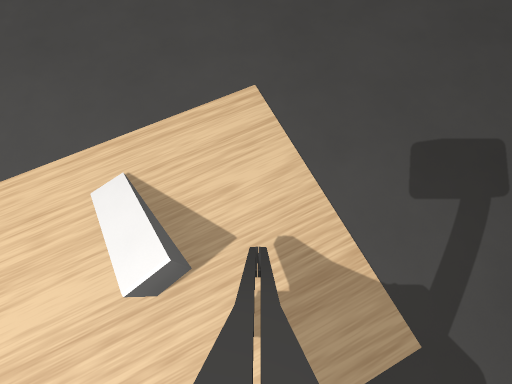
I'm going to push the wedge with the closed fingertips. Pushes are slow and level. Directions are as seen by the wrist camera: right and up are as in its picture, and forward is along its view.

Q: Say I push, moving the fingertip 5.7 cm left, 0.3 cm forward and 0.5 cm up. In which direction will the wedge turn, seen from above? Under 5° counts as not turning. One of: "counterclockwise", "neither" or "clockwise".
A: clockwise

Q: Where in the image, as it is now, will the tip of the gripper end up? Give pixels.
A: [152, 238]

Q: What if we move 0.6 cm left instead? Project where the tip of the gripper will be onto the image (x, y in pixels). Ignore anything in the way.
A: [245, 249]

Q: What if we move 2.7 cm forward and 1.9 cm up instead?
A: [257, 209]
